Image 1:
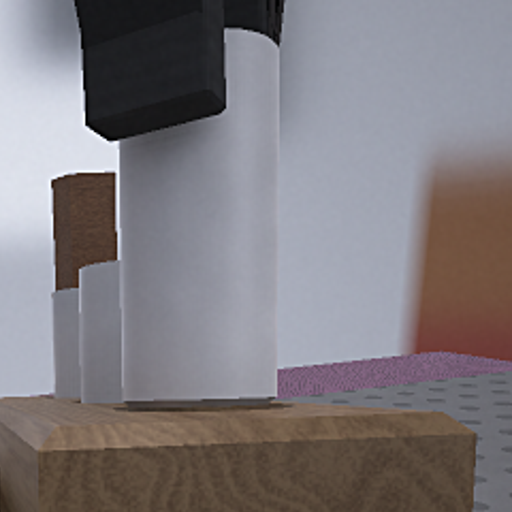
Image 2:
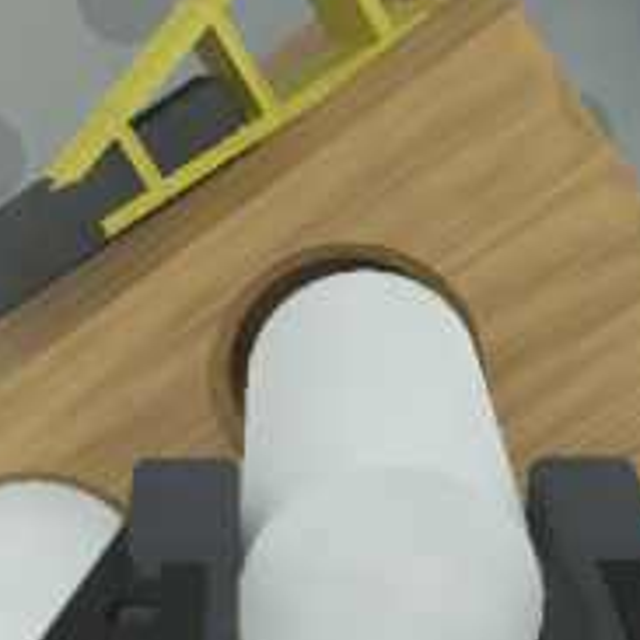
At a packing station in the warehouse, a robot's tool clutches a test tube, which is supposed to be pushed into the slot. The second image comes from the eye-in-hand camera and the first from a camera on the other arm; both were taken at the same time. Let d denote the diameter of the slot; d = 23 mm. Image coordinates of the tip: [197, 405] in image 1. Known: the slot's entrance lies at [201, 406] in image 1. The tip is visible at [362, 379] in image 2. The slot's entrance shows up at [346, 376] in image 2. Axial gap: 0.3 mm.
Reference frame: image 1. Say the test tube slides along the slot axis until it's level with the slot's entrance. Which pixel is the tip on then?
[197, 407]
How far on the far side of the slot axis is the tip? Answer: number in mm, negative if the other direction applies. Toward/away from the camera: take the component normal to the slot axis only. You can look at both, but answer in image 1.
-1.5
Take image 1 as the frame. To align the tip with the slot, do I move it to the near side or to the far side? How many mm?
1.5 mm to the far side
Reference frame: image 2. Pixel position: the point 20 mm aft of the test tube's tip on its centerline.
[372, 458]
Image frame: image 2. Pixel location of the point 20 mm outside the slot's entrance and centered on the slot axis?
[358, 453]
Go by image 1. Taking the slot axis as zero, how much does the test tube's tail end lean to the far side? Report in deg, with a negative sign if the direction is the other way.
1
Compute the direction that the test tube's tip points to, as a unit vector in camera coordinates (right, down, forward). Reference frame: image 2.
[0.01, -0.43, 0.90]
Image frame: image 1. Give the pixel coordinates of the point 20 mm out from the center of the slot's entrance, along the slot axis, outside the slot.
[202, 272]
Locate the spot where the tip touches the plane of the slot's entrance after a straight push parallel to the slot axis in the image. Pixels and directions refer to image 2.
[362, 378]
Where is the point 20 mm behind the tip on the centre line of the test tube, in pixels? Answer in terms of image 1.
[197, 269]
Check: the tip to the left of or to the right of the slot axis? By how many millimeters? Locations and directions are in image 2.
1.6 mm right
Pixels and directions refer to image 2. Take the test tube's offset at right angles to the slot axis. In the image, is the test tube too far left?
No
